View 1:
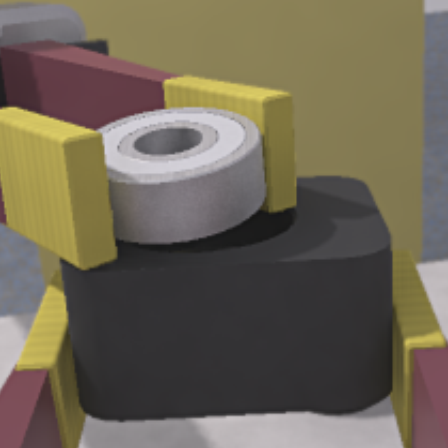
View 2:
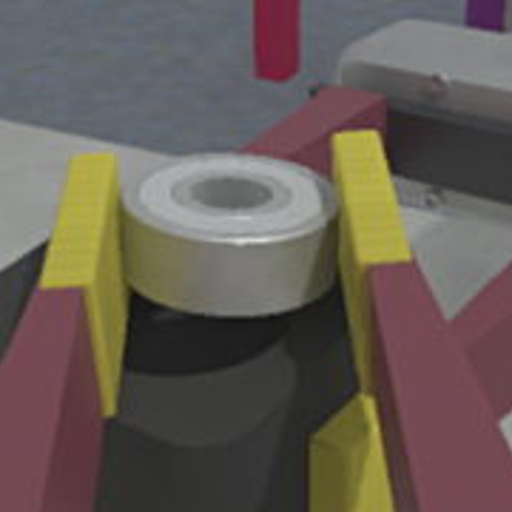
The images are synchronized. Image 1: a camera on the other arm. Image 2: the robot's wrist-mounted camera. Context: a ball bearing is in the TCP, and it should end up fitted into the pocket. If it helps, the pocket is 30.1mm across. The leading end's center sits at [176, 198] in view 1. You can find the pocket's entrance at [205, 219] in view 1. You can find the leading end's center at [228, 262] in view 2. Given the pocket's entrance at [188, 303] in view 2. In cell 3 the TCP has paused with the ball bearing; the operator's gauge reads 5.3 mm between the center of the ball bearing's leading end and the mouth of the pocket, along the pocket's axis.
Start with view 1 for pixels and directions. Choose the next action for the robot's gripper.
Tilt the ball bearing's back end 2.4 degrees to the right and 9.4 degrees away from the viewer, pivoting on its leading end. Move the ball bearing 0.45 cm to the right and 0.40 cm away from the viewer. Then push it straight in.
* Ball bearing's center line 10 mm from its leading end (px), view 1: [168, 142]
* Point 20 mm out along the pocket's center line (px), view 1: [195, 102]
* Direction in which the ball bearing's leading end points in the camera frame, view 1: [0.09, 0.87, 0.48]
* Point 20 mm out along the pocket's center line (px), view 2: [173, 174]
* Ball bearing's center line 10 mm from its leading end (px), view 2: [231, 194]
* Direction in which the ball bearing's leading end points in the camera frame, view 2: [-0.04, 0.95, 0.32]
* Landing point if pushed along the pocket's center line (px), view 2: [231, 295]
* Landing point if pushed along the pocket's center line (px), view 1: [179, 229]
